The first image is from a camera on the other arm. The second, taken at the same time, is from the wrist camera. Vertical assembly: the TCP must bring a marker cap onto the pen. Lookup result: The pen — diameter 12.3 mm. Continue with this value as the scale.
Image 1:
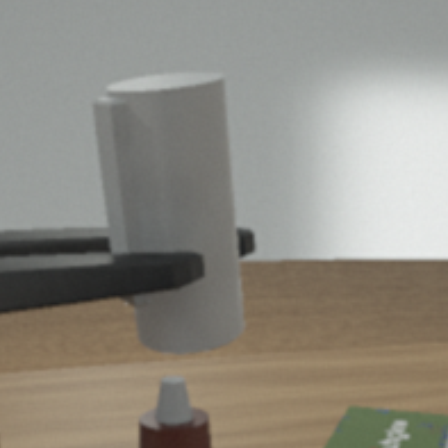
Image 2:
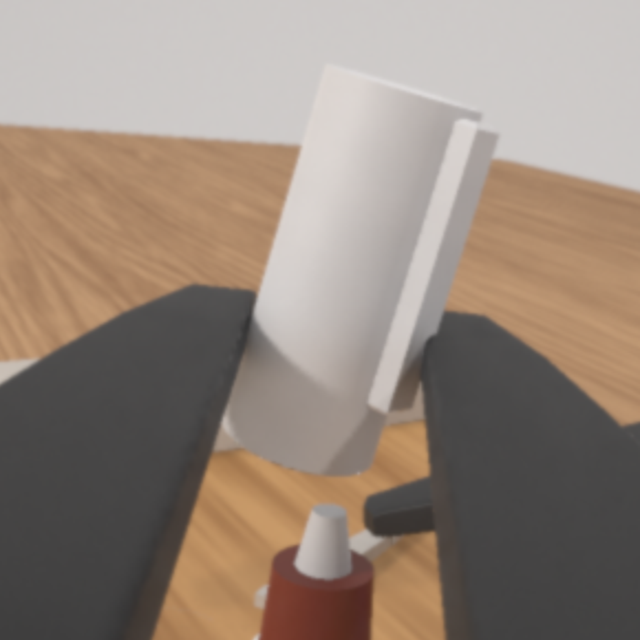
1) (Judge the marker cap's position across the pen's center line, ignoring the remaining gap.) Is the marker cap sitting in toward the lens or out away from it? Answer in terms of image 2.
out

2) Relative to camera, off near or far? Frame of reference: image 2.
Far

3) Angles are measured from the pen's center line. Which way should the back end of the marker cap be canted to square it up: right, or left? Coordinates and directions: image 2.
It should be canted left.

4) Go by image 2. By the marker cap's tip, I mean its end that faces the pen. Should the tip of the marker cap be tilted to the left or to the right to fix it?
The tip should be tilted to the right.

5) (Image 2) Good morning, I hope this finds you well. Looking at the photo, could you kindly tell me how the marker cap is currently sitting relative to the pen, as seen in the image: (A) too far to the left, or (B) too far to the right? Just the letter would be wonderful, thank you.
A

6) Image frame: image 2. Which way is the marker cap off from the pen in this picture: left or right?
left

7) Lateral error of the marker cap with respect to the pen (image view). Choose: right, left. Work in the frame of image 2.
Left
